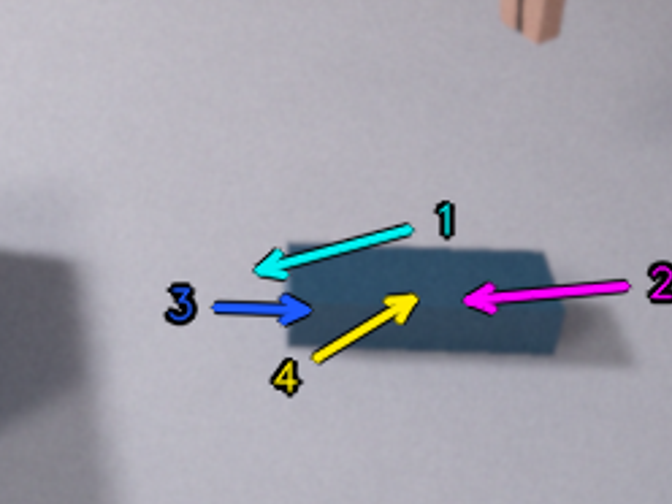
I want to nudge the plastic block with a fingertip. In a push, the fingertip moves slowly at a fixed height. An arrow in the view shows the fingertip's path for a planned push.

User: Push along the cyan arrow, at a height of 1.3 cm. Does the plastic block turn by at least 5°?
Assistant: Yes.
